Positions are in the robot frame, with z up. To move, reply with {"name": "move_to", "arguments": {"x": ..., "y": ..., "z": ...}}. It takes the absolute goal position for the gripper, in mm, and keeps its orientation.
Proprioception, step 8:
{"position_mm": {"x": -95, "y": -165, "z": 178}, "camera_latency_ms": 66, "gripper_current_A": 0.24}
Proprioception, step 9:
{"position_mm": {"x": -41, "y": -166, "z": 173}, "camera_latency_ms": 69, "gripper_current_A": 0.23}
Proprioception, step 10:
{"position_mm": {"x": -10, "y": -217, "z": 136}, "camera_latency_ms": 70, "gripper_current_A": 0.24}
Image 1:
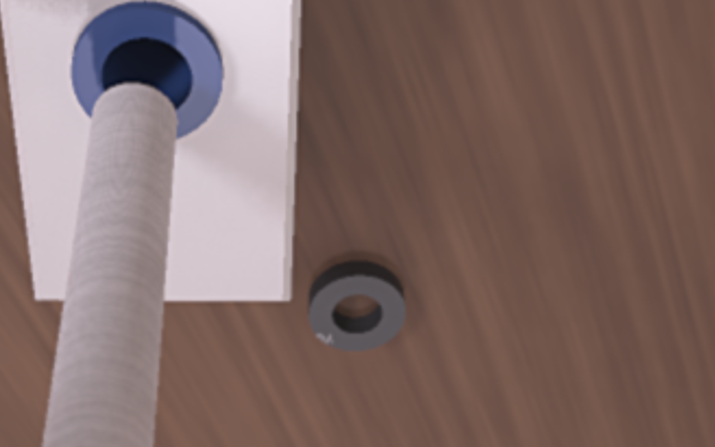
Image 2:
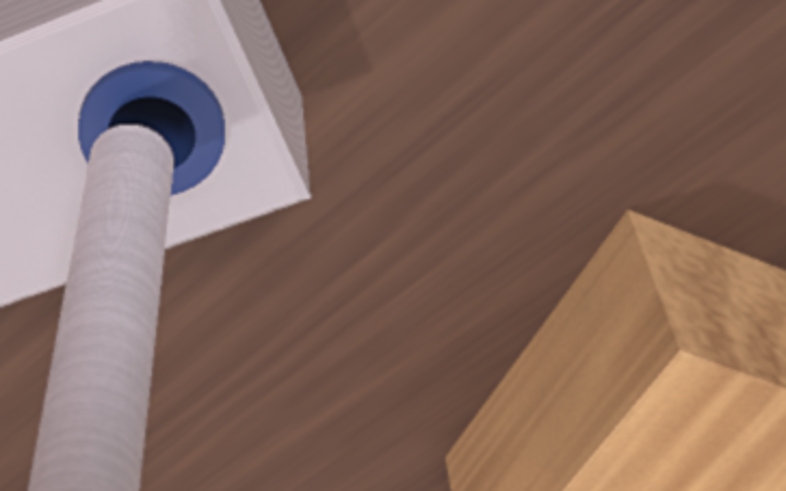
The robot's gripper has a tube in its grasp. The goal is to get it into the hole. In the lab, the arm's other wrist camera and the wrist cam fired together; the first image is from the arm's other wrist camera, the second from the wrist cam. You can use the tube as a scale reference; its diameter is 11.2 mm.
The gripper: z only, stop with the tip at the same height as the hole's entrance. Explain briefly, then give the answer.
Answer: Now at {"x": -10, "y": -217, "z": 136}
Move by {"x": 0, "y": 0, "z": -7}
x: -10 + 0 = -10
y: -217 + 0 = -217
z: 136 - 7 = 129
So: {"name": "move_to", "arguments": {"x": -10, "y": -217, "z": 129}}

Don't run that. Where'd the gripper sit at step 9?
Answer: {"x": -41, "y": -166, "z": 173}
